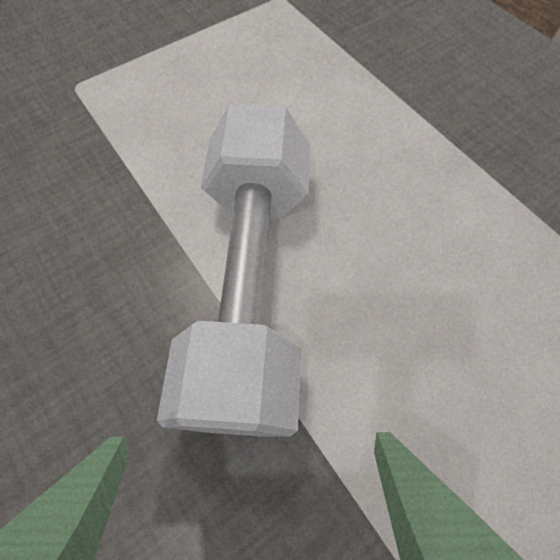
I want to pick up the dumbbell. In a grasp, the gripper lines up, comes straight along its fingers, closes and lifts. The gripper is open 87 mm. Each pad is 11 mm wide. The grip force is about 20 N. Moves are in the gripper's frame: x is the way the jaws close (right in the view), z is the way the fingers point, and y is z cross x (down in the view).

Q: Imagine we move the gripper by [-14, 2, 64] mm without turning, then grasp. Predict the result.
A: It slips out of the fingers as they lift.
